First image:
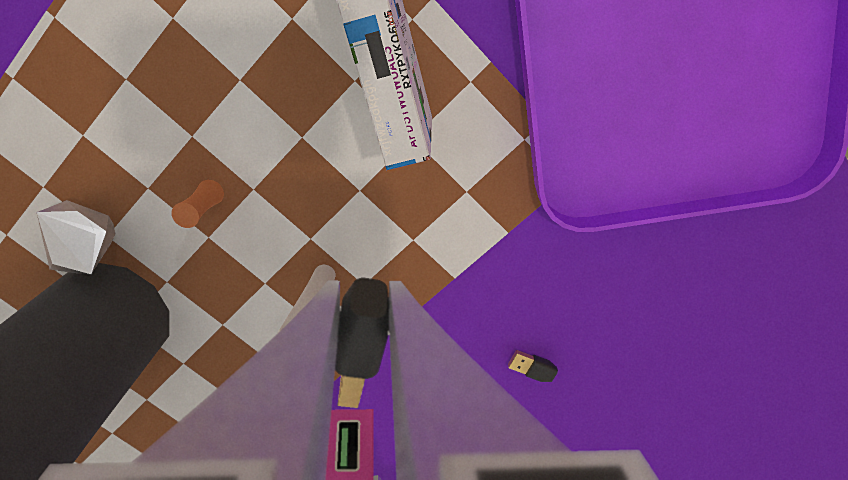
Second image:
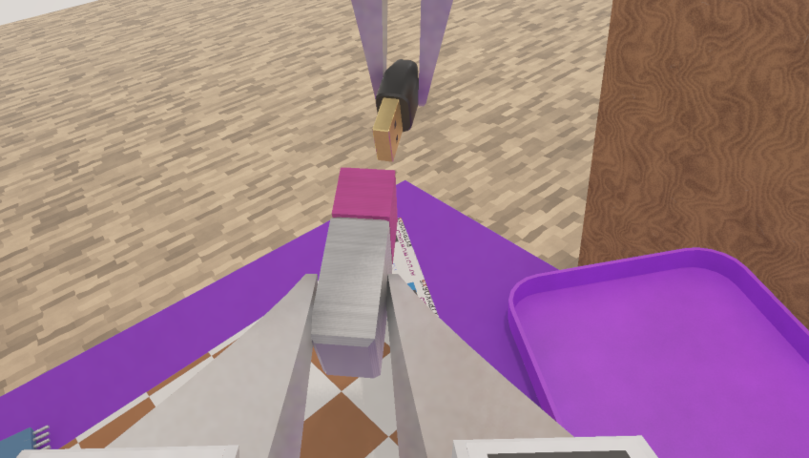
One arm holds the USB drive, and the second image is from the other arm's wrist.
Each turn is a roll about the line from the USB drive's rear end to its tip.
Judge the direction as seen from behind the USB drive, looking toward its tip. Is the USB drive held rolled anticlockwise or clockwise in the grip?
clockwise
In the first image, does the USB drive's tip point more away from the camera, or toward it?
away
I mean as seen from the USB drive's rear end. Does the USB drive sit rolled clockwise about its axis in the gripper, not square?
yes
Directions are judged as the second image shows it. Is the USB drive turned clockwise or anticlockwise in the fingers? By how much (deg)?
3 deg anticlockwise
